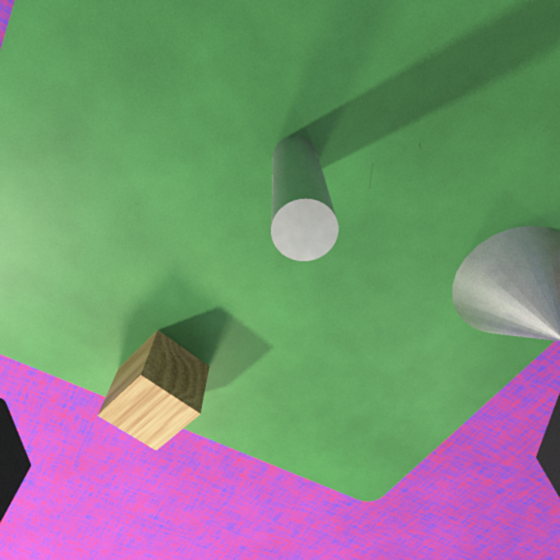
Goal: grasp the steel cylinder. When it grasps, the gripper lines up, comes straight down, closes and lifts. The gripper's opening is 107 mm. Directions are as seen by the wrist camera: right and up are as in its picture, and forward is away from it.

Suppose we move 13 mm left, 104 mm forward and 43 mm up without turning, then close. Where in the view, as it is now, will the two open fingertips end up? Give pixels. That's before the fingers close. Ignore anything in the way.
(125, 252) and (377, 248)

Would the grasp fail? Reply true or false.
true
